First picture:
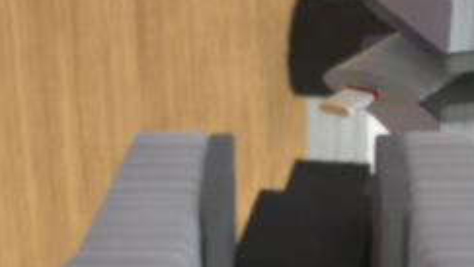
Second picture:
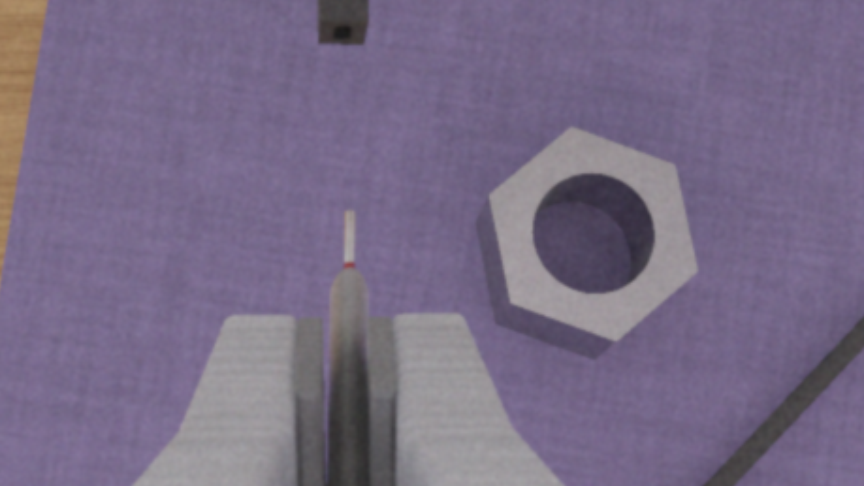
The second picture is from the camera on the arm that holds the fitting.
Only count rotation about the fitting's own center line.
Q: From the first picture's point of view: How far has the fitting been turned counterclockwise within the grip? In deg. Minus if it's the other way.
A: 1
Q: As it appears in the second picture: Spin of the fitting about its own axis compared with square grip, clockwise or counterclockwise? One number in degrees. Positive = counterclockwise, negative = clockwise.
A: -1
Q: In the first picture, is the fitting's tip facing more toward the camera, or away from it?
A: toward
